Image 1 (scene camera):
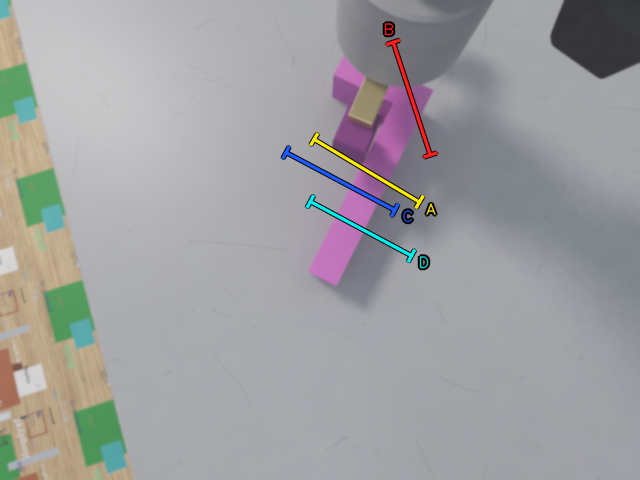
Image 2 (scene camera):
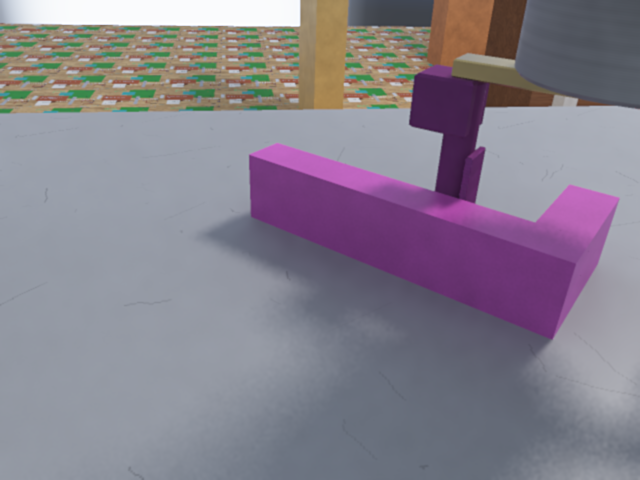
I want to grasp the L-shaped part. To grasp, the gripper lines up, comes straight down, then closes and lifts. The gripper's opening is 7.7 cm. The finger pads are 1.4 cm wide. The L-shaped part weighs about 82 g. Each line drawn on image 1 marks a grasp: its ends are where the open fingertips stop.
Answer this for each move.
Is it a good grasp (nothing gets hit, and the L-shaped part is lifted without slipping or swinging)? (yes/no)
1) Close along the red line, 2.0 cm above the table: no
